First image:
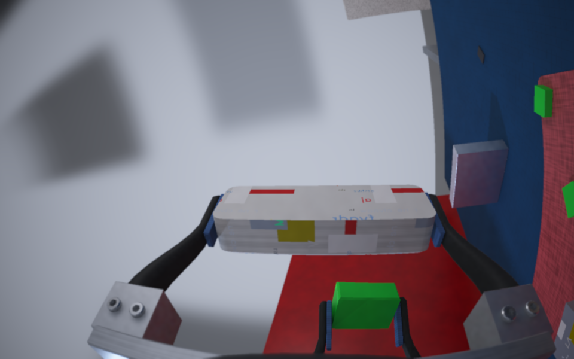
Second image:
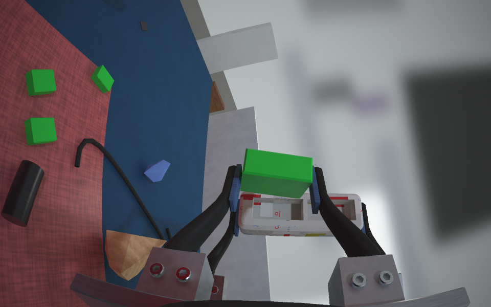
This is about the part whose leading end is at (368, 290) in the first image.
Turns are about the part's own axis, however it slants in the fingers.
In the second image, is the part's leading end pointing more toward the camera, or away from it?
Away

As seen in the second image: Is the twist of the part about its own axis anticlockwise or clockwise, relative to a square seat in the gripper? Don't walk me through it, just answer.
Clockwise

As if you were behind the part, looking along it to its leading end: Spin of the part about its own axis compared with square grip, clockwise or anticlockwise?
Clockwise
